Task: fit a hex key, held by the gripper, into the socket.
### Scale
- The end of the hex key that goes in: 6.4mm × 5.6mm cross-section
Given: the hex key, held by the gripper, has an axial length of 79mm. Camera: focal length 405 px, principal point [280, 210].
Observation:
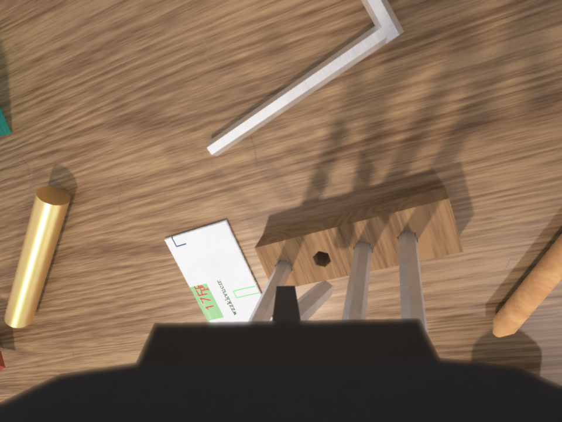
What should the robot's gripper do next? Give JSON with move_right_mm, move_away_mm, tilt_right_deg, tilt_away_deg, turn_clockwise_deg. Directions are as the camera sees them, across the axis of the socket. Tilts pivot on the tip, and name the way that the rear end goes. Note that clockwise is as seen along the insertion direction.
{"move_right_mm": -4.0, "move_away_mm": -3.5, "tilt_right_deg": 10, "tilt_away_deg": 19, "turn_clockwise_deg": -21}
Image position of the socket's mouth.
[321, 259]
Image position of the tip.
[324, 288]
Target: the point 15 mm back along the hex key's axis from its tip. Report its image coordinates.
[314, 298]
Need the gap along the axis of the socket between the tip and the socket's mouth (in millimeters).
13
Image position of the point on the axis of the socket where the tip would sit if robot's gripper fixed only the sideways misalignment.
[316, 277]
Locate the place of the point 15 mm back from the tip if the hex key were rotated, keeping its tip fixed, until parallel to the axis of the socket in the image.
[318, 315]
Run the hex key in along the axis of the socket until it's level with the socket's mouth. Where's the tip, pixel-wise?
[329, 269]
